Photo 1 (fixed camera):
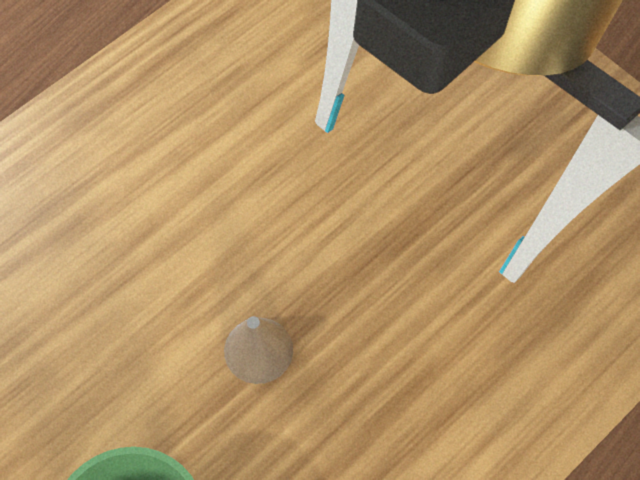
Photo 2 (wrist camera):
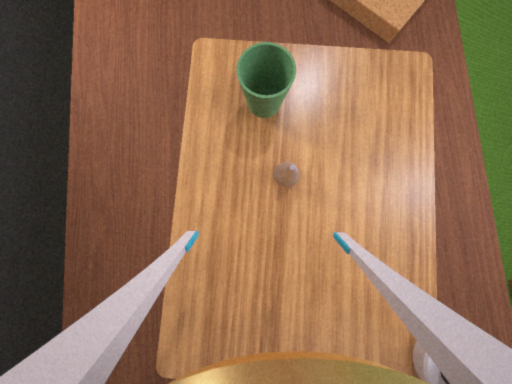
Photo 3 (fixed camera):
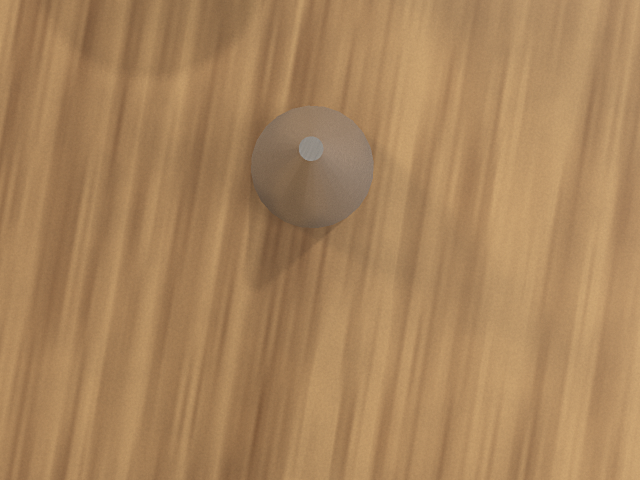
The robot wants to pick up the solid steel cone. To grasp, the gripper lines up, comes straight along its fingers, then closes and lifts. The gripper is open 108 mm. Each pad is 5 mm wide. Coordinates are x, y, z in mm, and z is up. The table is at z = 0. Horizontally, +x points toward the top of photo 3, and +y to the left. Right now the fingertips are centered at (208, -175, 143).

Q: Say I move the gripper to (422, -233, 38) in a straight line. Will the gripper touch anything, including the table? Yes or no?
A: Yes
